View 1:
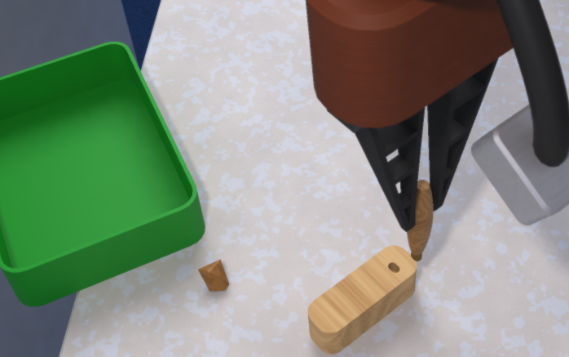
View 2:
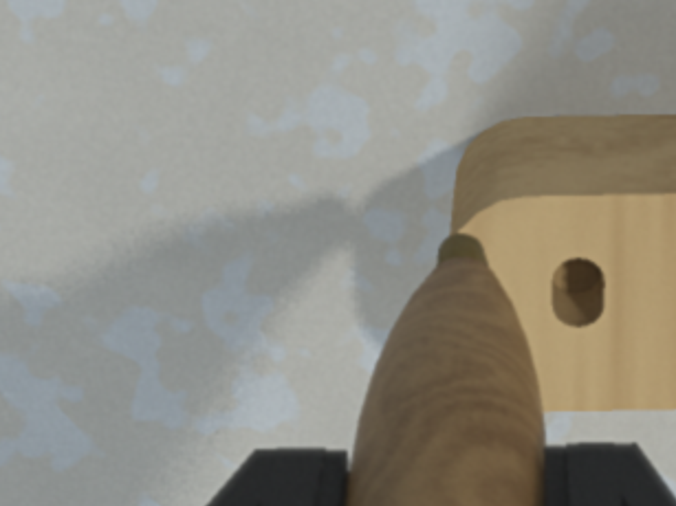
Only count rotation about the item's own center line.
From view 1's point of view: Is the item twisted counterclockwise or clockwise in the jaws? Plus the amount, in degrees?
Counterclockwise, 14°
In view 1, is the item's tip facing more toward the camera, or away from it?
Away
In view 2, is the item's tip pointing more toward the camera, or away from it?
Away
